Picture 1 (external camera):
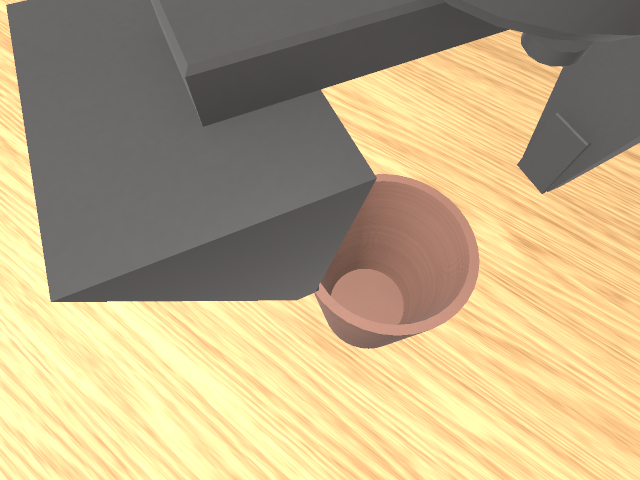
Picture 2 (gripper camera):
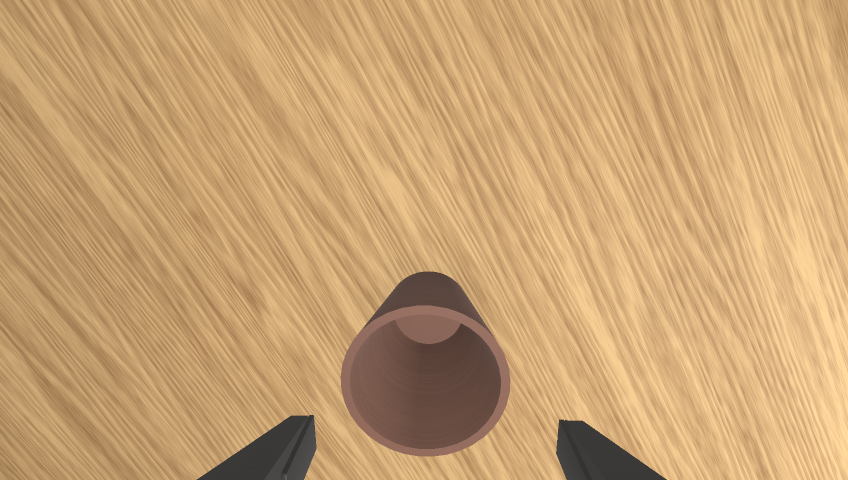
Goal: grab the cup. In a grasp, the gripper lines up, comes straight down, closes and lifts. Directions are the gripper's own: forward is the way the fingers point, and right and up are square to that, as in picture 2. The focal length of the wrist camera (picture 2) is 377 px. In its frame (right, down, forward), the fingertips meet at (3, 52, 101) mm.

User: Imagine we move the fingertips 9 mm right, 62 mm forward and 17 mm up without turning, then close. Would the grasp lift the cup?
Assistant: No

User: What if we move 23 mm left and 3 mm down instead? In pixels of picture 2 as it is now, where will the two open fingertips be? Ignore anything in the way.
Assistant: (234, 439) and (471, 444)

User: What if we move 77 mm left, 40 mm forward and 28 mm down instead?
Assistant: (160, 416) and (322, 418)

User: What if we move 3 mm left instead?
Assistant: (305, 431) and (546, 436)

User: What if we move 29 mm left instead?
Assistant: (210, 429) and (447, 434)

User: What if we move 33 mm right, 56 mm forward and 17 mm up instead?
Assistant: (437, 295) and (600, 297)
